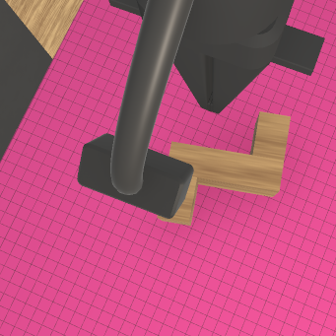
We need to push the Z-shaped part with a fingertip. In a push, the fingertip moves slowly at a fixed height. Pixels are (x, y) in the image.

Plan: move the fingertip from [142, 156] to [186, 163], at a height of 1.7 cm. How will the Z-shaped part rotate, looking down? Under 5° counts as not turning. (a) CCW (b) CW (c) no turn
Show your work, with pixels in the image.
In the image, it goes mostly right.
The center of mass is at [224, 170].
The push's line passes through the center of mass.
Pushing right, through the center of mass, slides it with almost no turn.
Answer: c
